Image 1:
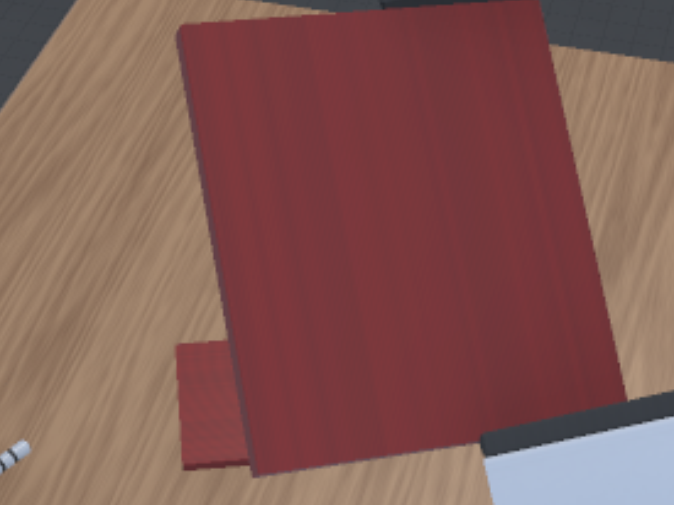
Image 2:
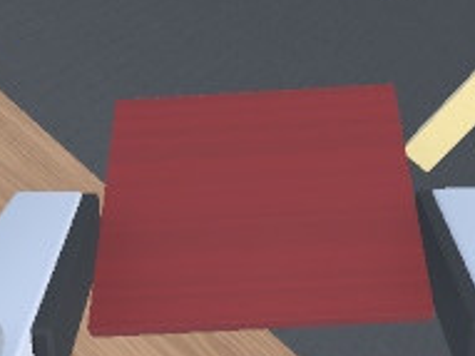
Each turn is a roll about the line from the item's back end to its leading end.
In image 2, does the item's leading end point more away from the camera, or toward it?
Away

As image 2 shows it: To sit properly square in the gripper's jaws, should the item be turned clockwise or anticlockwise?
Clockwise
